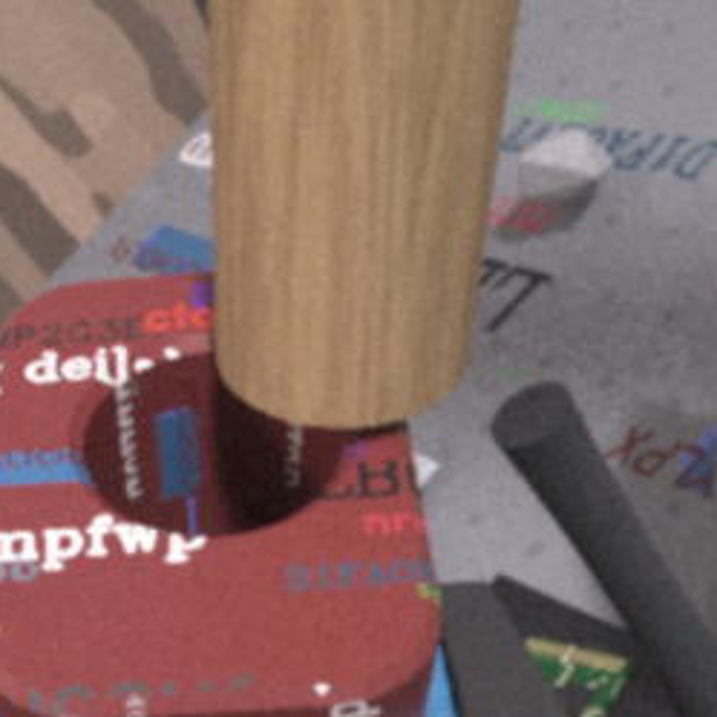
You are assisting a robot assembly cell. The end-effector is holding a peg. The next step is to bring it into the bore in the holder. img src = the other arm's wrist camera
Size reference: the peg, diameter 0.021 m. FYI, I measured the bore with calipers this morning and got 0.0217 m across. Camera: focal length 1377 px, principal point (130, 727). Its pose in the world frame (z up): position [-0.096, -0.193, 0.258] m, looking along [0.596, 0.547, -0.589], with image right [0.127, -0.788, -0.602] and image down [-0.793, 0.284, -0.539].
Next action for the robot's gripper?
Swing the peg's rear end 6 degrees closer to the camera, pivoting on its tip. Shift the peg 10.6 mm left and 7.6 mm closer to the camera. Then guide it straight in.
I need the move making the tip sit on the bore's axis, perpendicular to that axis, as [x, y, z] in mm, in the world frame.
[-8.2, 8.7, 5.2]
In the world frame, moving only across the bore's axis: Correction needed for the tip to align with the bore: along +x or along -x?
-x
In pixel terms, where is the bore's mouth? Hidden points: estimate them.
(211, 429)
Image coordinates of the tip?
(341, 349)
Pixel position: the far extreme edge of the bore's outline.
(216, 341)
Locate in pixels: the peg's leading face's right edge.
(468, 347)
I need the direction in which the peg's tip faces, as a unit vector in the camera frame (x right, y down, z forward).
[0.07, 0.64, 0.76]
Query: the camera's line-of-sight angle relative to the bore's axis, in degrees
46 degrees
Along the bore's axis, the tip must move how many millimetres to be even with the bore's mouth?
1.6 mm
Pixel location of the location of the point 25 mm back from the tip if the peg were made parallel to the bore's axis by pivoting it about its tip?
(358, 61)
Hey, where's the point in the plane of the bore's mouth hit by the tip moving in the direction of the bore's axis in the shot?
(340, 364)
